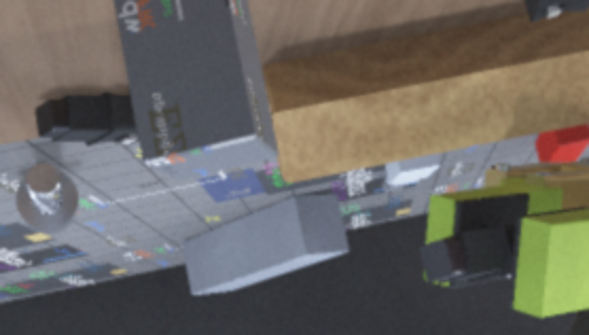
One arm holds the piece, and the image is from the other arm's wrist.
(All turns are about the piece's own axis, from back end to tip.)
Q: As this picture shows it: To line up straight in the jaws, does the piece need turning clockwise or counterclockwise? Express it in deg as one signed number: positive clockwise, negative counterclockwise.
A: 26

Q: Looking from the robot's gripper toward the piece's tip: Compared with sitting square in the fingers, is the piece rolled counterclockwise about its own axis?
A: No

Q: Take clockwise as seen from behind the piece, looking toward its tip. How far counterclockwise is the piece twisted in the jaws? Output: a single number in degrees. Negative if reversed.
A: -26

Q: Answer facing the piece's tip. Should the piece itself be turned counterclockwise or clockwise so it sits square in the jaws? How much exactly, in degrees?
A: Clockwise, 26°
